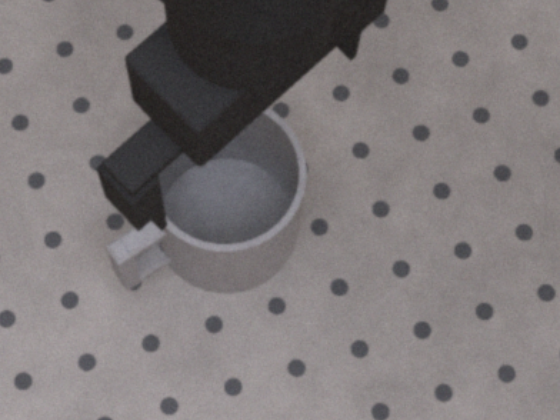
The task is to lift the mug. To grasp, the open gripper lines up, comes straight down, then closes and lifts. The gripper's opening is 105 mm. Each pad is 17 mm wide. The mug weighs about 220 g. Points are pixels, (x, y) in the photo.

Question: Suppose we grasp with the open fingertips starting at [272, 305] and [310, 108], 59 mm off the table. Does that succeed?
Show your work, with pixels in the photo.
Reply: Way in: clear.
The fingers overlap it by 32 mm from their tips.
They meet a corner or a slope.
That's too steep for friction to hold.
Answer: No
